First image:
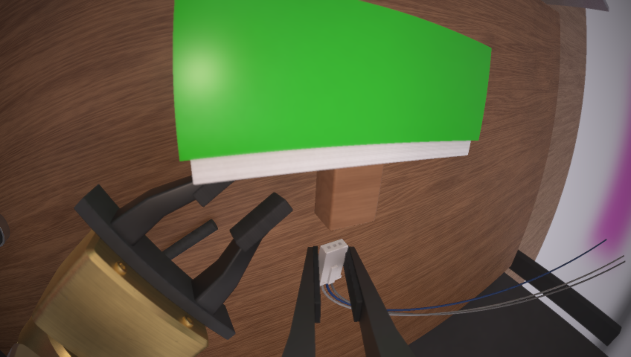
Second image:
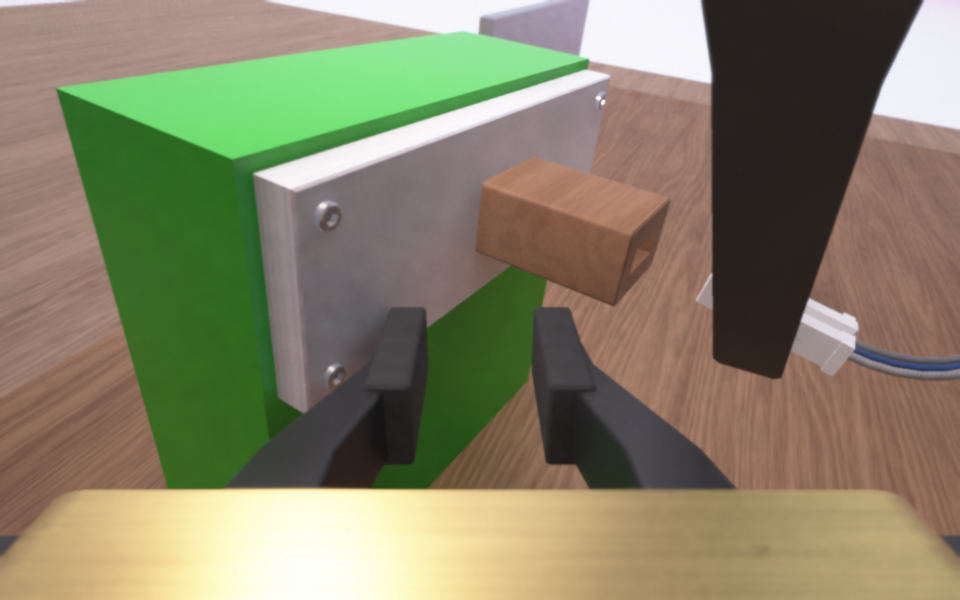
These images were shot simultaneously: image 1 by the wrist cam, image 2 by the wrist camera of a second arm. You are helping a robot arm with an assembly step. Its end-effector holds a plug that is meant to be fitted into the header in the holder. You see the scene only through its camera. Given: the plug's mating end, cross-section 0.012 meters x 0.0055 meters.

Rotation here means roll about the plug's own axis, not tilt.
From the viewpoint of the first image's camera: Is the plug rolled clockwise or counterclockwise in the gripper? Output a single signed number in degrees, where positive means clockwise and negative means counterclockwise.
-28
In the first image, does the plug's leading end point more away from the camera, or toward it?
toward
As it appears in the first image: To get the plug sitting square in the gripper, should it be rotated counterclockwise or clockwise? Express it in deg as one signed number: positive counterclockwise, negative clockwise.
-28
